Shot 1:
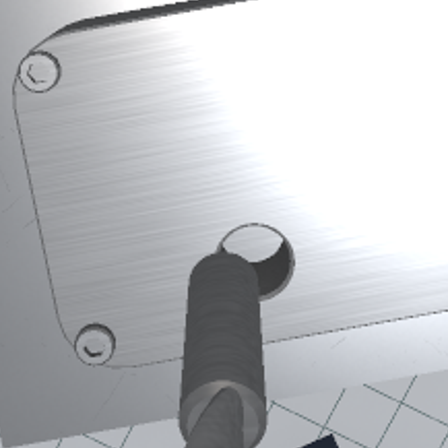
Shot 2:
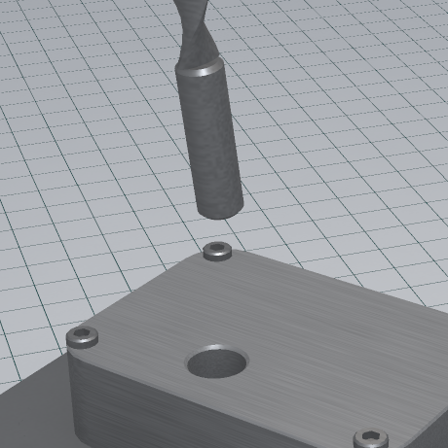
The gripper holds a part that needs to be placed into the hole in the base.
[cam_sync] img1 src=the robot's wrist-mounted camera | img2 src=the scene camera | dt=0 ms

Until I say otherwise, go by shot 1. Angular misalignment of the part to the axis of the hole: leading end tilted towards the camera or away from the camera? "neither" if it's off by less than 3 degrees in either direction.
towards

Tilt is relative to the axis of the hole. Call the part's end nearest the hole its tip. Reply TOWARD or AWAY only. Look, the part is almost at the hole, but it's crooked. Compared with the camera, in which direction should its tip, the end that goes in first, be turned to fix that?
AWAY

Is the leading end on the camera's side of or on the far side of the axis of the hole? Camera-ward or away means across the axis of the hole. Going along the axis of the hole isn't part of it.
camera's side
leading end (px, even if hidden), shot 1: [223, 281]
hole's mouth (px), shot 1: [254, 262]
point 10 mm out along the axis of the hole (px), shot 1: [256, 283]
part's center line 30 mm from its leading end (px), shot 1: [223, 411]
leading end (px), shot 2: [221, 210]
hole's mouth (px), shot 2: [216, 361]
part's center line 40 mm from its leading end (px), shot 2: [193, 25]
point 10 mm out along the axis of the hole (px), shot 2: [214, 318]
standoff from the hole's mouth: 2.95 cm
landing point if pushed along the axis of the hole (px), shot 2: [226, 339]
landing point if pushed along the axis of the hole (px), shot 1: [224, 218]

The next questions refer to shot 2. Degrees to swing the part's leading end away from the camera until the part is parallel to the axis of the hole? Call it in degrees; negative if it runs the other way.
-5

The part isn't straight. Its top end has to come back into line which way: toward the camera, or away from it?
away
